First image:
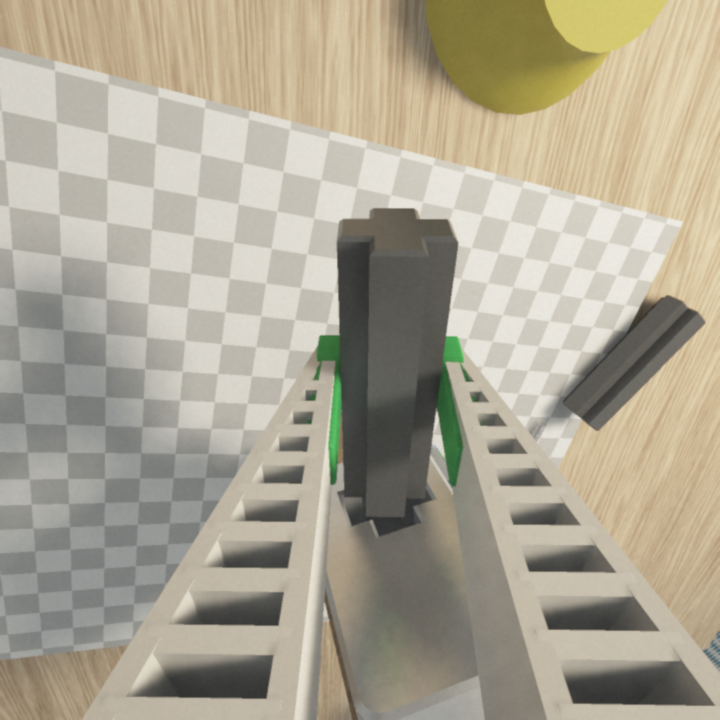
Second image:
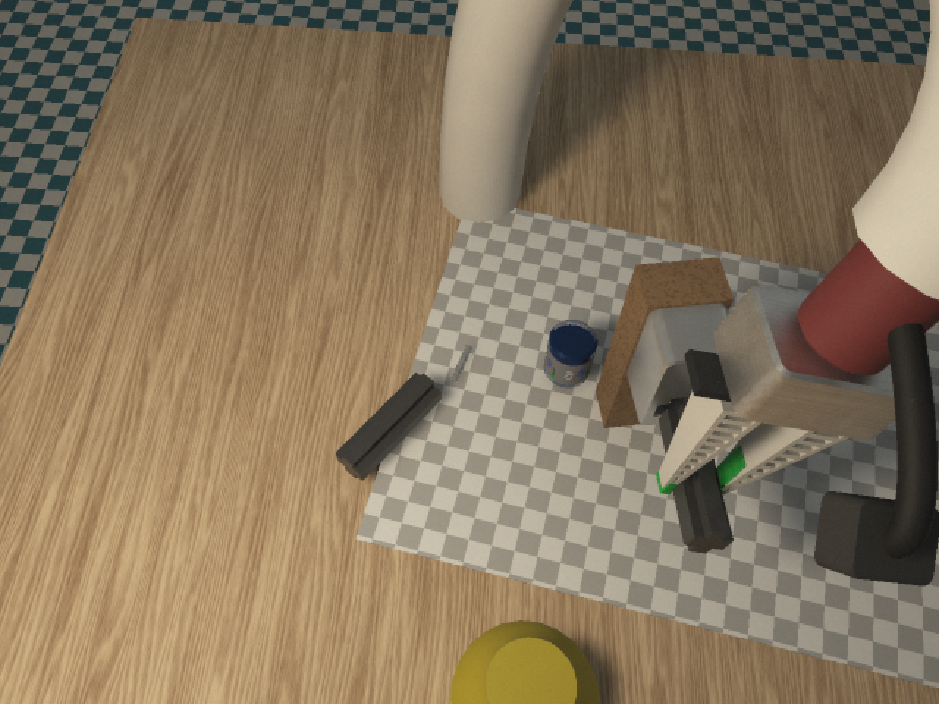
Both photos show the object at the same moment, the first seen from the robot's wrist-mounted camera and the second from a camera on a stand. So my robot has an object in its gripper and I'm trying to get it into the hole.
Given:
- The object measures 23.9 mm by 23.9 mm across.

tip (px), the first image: (383, 485)
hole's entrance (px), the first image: (385, 495)
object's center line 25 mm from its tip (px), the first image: (386, 427)
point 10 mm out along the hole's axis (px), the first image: (382, 472)
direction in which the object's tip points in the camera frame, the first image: [0.00, 0.80, 0.60]
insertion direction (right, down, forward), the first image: [0.13, 0.85, 0.51]
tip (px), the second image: (680, 415)
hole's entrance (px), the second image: (678, 408)
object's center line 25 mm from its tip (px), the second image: (688, 451)
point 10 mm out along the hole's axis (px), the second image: (682, 423)
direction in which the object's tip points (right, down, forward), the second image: [-0.03, -0.78, 0.62]
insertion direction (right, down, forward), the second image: [-0.13, -0.86, 0.50]
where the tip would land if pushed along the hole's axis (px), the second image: (678, 408)
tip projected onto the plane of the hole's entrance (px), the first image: (385, 495)
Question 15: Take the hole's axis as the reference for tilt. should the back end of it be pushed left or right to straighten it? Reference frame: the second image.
right
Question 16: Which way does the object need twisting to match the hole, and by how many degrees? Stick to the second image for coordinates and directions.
Counterclockwise, 17°
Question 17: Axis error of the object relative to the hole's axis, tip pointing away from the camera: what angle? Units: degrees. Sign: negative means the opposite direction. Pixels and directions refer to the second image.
9
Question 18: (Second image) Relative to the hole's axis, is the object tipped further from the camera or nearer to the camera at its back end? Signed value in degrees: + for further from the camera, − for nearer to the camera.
-9
